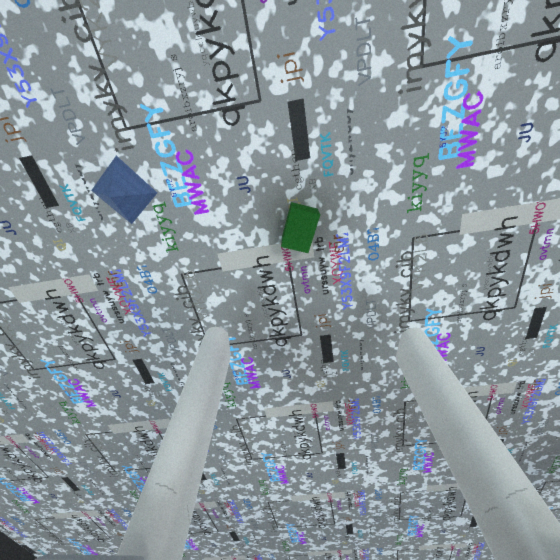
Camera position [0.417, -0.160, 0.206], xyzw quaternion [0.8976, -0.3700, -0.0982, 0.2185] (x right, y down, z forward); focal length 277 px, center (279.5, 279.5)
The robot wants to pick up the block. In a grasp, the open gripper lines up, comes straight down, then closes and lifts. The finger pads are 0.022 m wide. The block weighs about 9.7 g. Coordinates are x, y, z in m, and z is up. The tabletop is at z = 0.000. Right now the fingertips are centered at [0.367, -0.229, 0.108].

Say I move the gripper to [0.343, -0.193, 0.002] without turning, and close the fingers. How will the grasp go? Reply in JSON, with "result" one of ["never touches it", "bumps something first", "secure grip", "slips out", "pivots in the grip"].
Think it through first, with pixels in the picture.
Open fingertips: [199, 244] and [296, 244]
Their height above the table: 0.002 m
Way in: a finger hits the block at [309, 241].
Answer: {"result": "bumps something first"}
